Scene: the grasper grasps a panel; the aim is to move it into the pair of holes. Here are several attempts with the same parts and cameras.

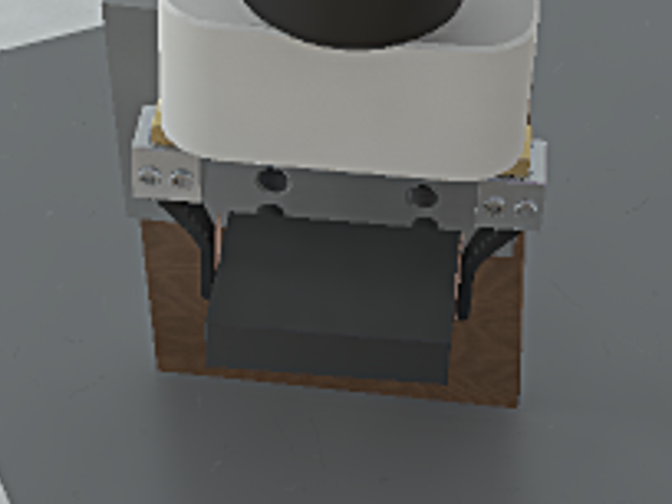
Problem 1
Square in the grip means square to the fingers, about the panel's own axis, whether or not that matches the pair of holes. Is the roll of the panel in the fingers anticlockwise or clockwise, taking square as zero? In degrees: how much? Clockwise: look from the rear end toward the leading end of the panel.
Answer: 0 deg
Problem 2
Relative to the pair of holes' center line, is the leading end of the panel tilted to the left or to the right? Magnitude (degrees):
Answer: left, 6 deg
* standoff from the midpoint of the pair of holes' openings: 12.7 mm

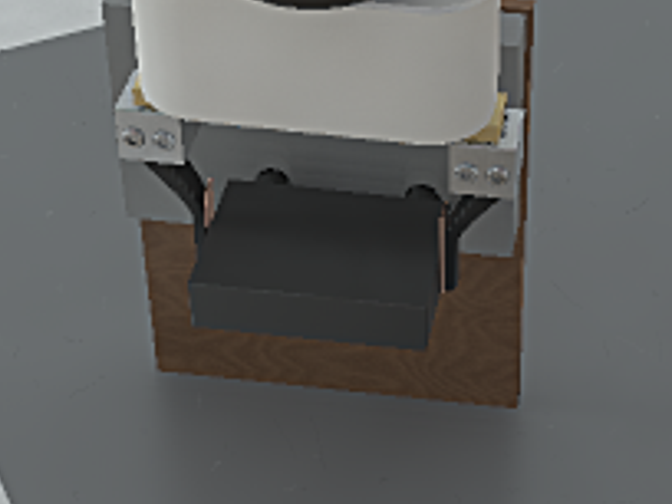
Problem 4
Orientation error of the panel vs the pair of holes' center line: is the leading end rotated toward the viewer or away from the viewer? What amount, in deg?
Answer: 0 deg
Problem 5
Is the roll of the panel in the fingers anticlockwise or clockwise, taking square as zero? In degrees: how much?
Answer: 0 deg
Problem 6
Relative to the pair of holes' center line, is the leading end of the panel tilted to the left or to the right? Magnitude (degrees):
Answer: 0 deg
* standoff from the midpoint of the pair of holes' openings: 0.1 mm

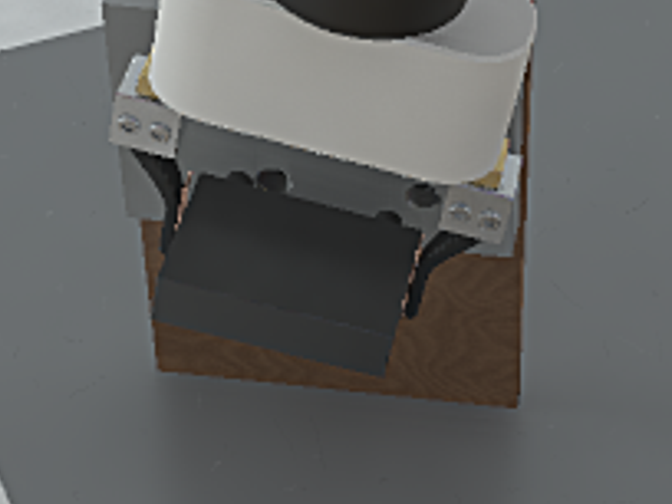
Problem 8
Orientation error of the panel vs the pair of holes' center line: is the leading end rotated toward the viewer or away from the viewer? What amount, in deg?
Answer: 0 deg
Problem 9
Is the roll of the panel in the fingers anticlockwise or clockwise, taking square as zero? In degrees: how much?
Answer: 0 deg
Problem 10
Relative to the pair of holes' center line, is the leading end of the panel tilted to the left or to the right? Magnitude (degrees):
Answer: 0 deg
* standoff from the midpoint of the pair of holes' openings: 5.3 mm

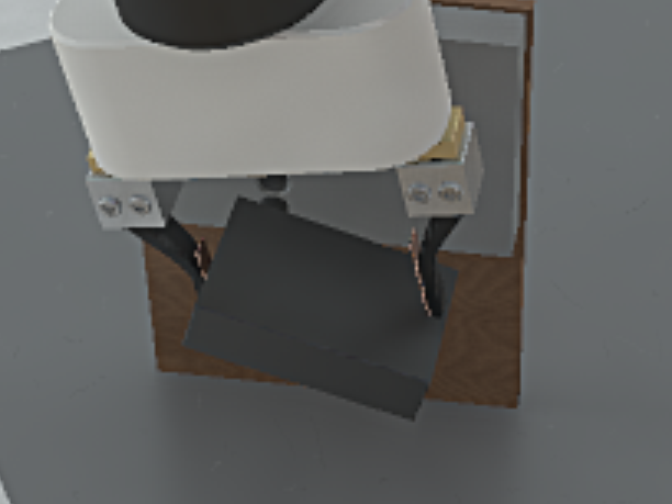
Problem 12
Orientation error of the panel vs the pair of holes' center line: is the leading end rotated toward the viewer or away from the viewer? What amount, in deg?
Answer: toward, 1 deg
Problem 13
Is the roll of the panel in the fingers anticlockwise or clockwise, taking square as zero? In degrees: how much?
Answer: clockwise, 28 deg
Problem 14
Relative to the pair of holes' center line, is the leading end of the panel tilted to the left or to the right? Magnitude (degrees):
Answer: 0 deg
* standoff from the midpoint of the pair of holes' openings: 17.5 mm

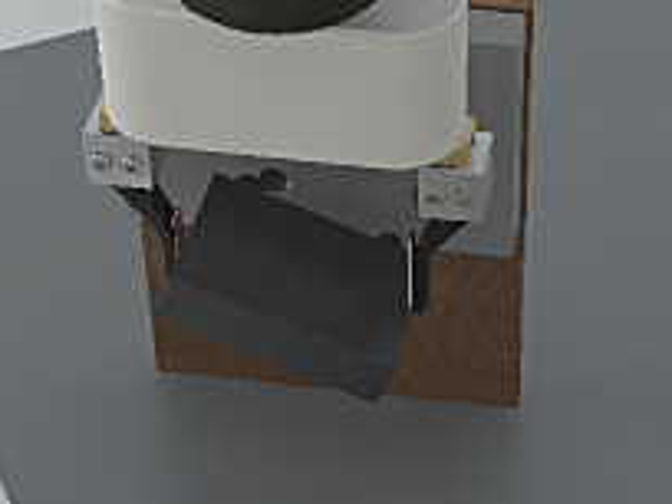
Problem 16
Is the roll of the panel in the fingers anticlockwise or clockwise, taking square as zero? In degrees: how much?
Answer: clockwise, 22 deg
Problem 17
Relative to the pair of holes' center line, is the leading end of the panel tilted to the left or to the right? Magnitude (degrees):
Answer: right, 1 deg
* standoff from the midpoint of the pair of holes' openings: 6.6 mm
